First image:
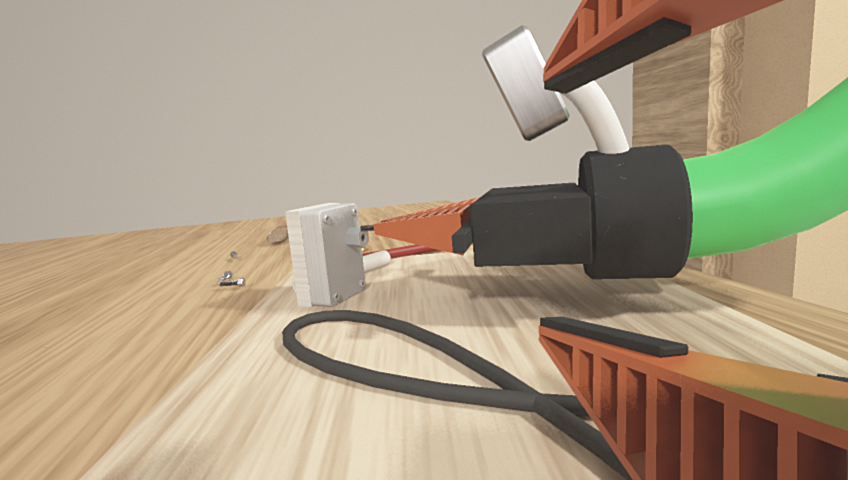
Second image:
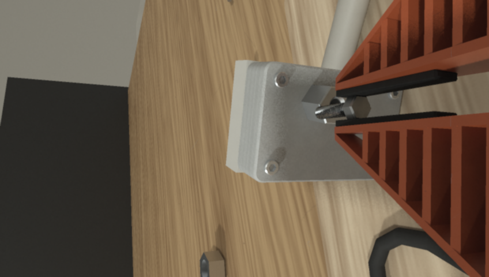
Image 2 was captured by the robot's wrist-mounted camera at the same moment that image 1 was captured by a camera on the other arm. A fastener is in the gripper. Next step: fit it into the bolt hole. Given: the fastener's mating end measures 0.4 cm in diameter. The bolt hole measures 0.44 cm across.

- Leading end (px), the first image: [361, 228]
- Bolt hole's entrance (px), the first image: [364, 237]
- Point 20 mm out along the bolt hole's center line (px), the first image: [391, 238]
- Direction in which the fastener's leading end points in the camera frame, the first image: [-0.97, 0.04, 0.25]
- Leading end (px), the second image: [320, 112]
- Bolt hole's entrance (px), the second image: [337, 105]
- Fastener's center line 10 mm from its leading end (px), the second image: [341, 110]
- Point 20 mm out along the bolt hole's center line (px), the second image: [385, 113]
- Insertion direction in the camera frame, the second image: [-0.39, -0.18, 0.90]
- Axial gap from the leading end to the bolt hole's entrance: 0.5 mm
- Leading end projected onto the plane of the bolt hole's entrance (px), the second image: [319, 112]
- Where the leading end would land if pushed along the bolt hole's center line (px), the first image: [360, 228]
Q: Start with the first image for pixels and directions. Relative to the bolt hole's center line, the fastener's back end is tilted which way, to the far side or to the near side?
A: Far side
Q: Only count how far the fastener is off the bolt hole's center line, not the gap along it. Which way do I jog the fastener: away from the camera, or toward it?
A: away
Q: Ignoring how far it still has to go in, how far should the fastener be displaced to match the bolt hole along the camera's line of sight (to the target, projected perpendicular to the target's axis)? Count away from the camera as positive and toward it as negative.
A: +3.6 mm
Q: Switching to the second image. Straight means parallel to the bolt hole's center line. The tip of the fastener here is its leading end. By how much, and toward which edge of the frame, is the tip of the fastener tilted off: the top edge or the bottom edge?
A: 11° toward the bottom edge
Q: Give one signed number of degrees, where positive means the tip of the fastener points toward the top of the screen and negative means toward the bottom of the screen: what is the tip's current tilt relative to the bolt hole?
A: -11
